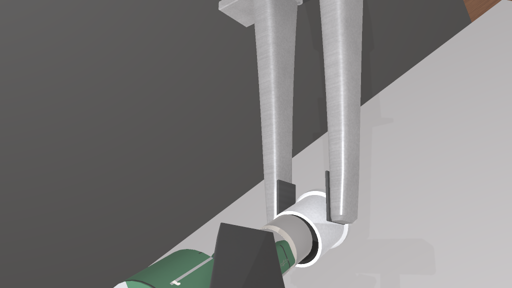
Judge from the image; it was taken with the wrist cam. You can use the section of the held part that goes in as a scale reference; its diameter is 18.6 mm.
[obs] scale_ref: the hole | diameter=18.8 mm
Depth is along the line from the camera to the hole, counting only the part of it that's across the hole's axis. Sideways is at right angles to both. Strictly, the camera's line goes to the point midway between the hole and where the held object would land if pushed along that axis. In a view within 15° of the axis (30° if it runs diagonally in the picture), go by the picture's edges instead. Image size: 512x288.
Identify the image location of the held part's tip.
[292, 236]

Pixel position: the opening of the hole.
[294, 239]

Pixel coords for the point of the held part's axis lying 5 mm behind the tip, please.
[285, 241]

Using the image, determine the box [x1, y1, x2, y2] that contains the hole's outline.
[274, 216, 316, 261]

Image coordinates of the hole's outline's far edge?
[280, 250]

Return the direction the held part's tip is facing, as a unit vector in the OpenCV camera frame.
[0.56, -0.21, 0.80]

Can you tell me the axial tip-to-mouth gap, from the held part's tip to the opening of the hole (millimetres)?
1.9

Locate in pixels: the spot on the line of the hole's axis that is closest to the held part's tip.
[292, 241]

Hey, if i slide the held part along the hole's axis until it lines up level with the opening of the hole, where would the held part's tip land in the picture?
[294, 234]

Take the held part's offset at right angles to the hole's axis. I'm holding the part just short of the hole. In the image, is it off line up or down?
up

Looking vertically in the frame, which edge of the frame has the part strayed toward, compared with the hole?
The top edge

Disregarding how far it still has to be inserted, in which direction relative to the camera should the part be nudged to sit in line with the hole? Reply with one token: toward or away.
away

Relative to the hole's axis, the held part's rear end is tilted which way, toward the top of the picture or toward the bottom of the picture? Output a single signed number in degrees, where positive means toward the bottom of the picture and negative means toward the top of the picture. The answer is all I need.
0.0
